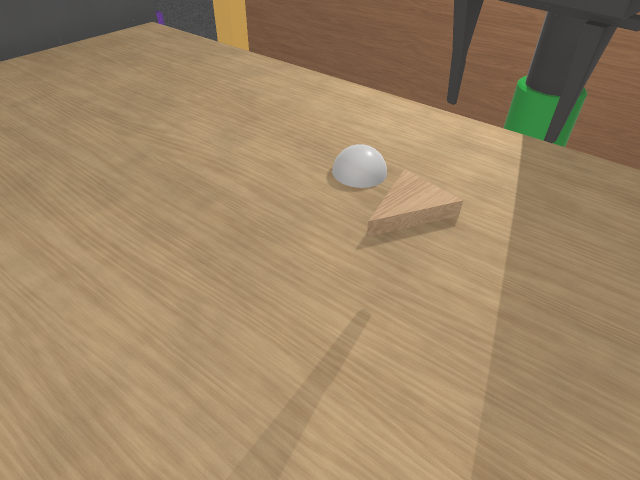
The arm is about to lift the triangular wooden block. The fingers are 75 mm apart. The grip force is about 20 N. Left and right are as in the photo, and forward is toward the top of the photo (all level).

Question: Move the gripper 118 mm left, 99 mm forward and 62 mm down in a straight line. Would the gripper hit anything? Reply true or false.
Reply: false
